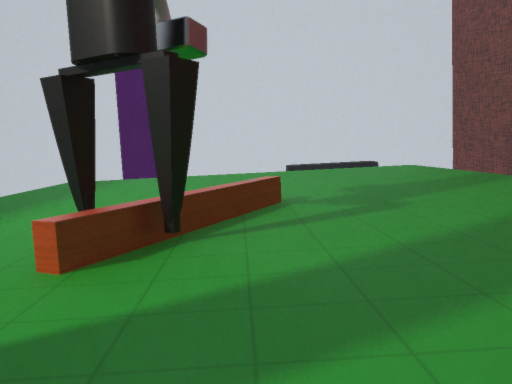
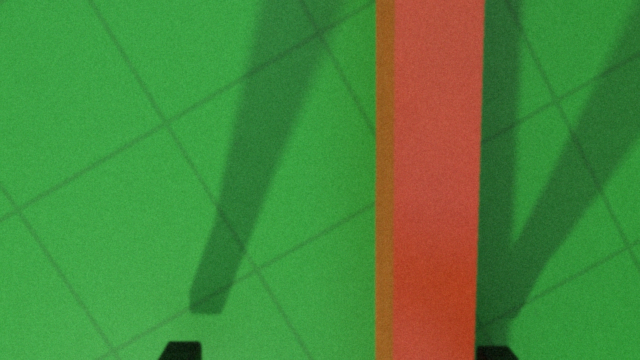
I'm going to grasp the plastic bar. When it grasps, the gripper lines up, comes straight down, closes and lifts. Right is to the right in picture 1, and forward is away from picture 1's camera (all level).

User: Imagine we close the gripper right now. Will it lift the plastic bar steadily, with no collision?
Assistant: Yes.
